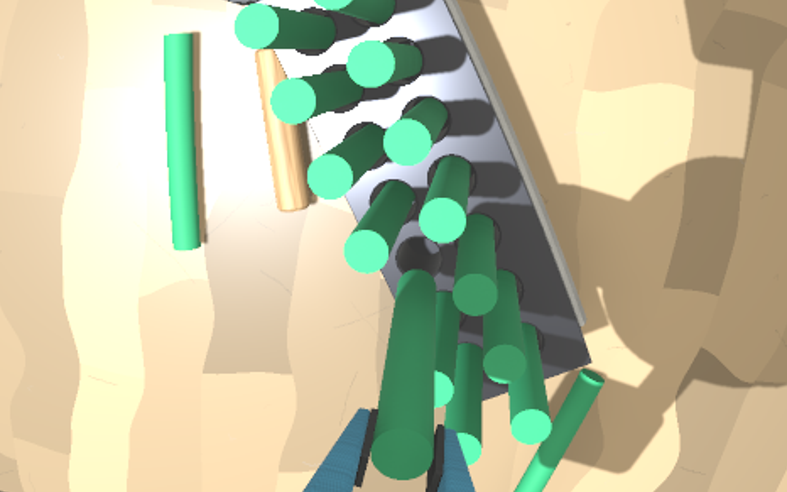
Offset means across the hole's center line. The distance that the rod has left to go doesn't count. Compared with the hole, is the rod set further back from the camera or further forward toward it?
Further forward
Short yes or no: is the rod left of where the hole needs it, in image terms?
No
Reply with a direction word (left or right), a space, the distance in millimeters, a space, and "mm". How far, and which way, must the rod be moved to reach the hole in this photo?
left 2 mm
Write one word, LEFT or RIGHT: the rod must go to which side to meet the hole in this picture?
LEFT
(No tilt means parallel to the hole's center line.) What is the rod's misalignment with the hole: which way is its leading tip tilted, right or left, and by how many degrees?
Left, 4 degrees
